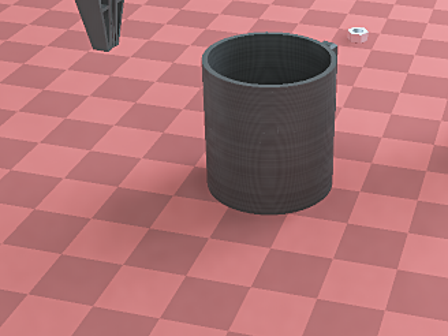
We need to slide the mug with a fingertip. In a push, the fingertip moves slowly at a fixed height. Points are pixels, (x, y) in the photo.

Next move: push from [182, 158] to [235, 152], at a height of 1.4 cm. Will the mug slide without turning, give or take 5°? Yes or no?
No
